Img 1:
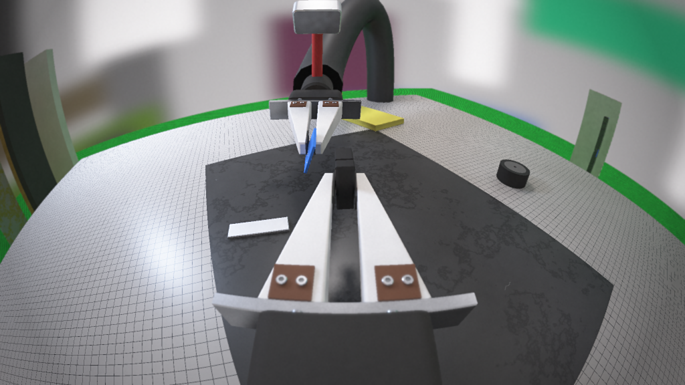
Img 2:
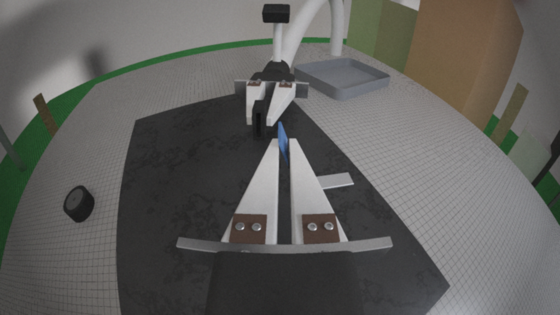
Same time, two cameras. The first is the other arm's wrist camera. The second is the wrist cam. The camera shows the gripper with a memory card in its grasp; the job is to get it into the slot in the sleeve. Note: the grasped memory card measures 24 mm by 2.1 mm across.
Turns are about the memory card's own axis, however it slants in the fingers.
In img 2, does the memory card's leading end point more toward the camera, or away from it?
away
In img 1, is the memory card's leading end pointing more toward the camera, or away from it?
toward
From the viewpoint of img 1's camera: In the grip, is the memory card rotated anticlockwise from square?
no
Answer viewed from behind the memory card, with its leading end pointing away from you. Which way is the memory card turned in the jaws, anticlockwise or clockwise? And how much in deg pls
anticlockwise, 18°
